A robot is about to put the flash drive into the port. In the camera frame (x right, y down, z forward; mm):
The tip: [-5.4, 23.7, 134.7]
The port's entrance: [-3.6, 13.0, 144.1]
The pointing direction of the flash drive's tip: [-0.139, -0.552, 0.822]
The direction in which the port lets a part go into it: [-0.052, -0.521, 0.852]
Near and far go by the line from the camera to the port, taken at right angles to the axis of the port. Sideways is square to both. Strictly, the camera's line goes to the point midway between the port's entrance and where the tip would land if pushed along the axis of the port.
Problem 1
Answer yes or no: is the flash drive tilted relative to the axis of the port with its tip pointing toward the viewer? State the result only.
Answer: Yes
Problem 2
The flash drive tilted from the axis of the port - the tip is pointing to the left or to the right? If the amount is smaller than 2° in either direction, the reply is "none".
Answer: Left
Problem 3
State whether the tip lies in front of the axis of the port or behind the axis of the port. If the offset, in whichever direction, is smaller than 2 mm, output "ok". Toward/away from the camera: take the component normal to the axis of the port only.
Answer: Behind
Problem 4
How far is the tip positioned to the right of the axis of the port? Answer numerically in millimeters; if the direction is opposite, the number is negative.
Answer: -2.6
